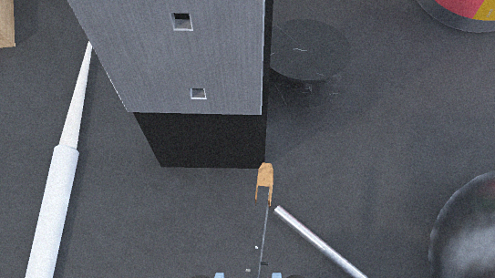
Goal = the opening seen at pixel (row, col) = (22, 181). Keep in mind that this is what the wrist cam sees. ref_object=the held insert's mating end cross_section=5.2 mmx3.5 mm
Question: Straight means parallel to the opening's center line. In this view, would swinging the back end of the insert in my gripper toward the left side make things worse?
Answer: Yes
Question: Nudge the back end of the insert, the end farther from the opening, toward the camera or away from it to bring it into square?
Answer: Away from it
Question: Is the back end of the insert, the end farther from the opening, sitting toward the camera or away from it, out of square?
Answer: Toward the camera
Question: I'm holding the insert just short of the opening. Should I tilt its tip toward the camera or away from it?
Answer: Toward the camera.
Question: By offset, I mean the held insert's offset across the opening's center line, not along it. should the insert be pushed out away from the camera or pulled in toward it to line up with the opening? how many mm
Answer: pulled in toward the camera, 18.8 mm
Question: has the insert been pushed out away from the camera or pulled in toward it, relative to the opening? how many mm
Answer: pushed out away from the camera, 18.8 mm
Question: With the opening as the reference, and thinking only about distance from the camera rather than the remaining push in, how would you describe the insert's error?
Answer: Further from the camera than the target
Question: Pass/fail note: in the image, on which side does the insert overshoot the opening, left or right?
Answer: Right
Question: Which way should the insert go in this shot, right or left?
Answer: It should go left.
